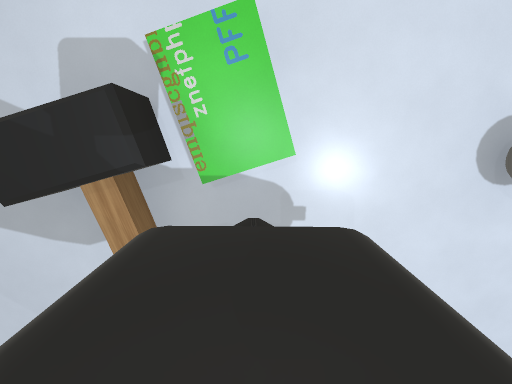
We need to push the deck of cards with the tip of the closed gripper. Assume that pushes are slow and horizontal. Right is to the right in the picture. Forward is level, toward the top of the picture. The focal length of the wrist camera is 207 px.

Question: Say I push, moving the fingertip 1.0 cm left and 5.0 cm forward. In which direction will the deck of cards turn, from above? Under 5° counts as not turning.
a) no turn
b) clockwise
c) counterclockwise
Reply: a

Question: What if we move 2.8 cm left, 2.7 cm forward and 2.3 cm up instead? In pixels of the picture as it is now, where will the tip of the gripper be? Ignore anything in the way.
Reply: [205, 193]

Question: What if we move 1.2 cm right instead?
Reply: [270, 222]

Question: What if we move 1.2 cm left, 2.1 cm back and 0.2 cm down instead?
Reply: [237, 246]
